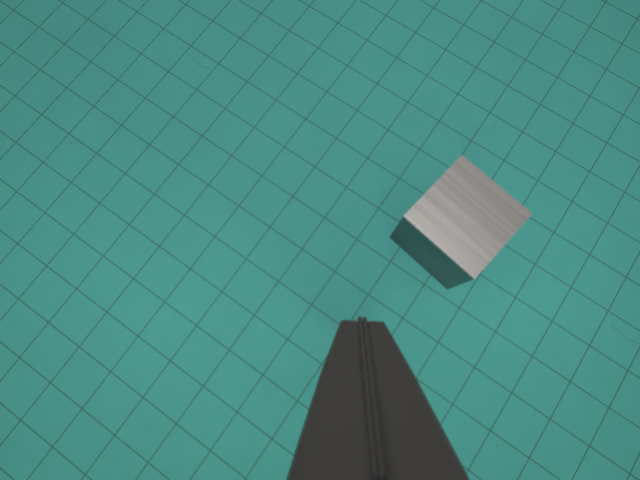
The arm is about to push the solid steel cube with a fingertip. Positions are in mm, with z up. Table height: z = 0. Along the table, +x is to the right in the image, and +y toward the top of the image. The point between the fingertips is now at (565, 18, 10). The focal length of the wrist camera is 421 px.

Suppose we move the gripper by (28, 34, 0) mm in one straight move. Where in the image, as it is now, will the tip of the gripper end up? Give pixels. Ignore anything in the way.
(457, 214)

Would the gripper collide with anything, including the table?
Yes.

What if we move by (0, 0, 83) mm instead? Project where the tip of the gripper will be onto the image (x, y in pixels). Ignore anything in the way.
(471, 348)

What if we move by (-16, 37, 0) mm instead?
(299, 203)

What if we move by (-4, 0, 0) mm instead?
(346, 340)

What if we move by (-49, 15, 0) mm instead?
(175, 282)

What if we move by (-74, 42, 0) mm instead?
(94, 187)
